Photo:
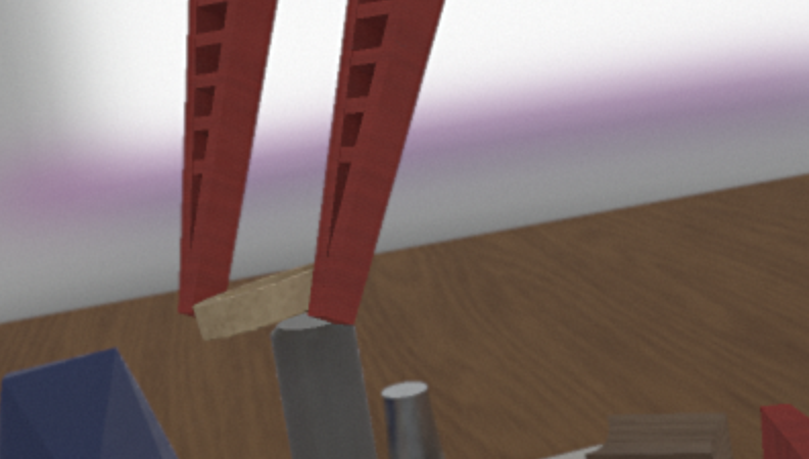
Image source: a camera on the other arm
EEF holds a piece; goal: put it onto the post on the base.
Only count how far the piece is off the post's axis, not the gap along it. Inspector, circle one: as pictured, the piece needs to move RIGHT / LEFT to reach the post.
Right
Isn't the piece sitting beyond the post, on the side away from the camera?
No
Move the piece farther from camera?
Yes
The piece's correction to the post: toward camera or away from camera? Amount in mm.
Away from camera, 9.0 mm.
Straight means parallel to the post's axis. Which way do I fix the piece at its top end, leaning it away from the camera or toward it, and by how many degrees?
Toward the camera, 8°
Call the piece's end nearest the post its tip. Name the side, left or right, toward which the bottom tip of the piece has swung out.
right
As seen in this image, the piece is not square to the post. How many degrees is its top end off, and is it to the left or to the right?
8 degrees, to the left
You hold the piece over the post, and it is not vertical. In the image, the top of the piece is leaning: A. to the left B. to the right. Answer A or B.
A
